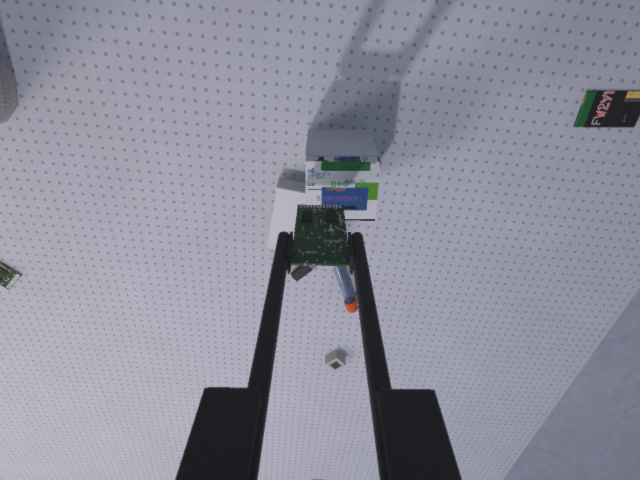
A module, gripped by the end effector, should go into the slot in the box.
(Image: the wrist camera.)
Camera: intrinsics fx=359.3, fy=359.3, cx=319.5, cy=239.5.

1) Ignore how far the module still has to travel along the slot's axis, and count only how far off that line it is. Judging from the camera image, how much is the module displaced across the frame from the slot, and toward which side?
9.9 mm toward the left
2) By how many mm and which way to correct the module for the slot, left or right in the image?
9.9 mm right
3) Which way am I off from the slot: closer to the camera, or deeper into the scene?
Closer to the camera.
